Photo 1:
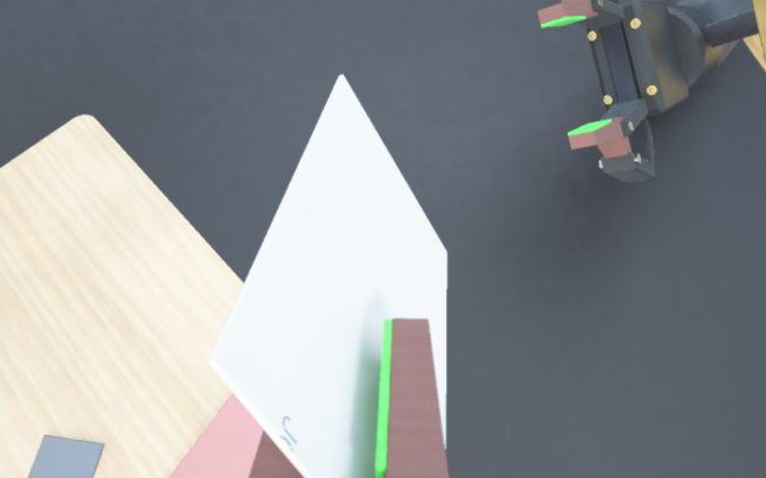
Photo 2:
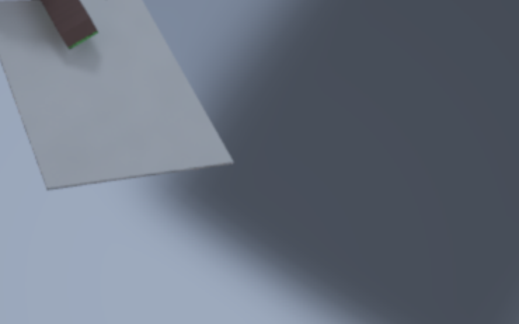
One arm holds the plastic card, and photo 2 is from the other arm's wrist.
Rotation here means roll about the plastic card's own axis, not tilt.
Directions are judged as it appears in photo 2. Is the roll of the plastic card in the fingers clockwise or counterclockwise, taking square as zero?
clockwise
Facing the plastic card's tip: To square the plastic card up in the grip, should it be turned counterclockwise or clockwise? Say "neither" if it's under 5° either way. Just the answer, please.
counterclockwise
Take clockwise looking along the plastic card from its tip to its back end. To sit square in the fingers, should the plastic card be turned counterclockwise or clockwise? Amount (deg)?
counterclockwise, 28.0°
